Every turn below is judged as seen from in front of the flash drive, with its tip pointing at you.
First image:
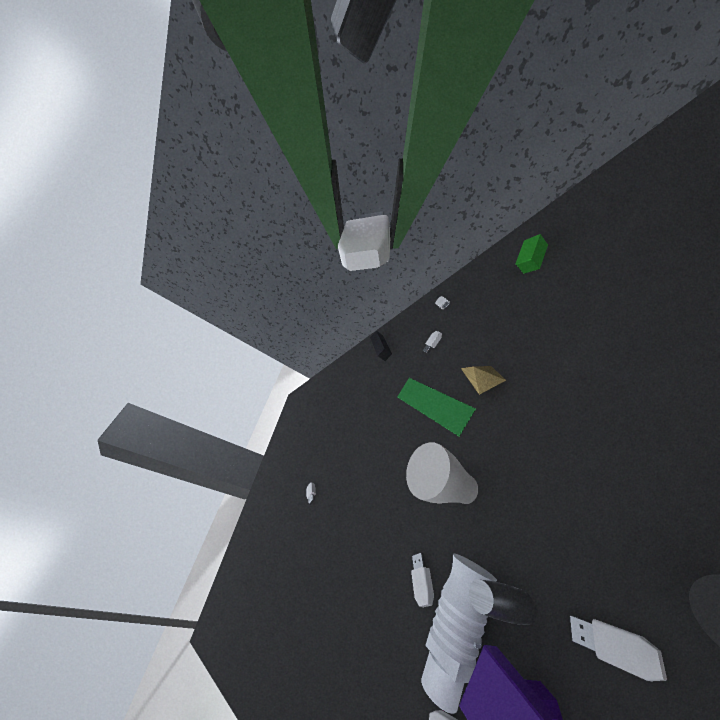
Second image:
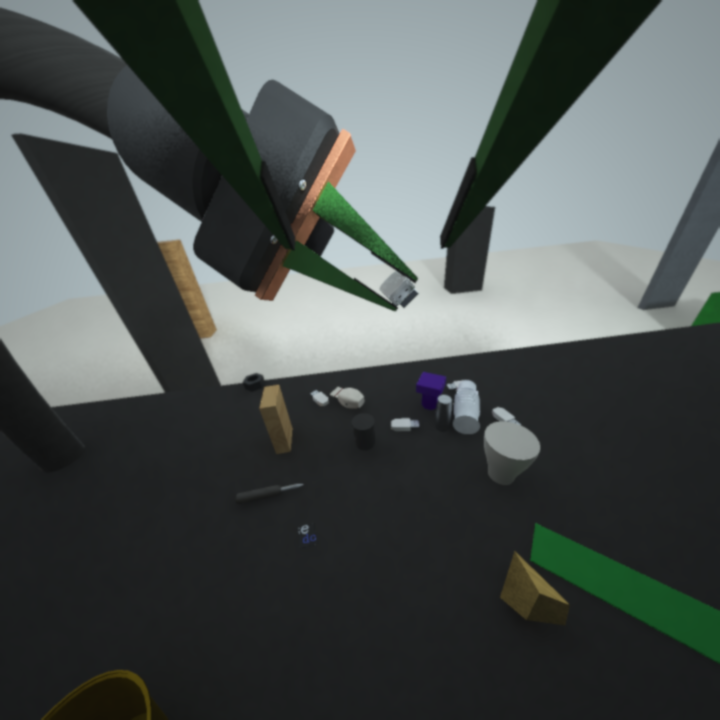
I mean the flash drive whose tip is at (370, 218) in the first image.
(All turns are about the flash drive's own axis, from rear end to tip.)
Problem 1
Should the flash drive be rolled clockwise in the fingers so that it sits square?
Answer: No
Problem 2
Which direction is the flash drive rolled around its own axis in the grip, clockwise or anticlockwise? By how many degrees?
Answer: 9° clockwise
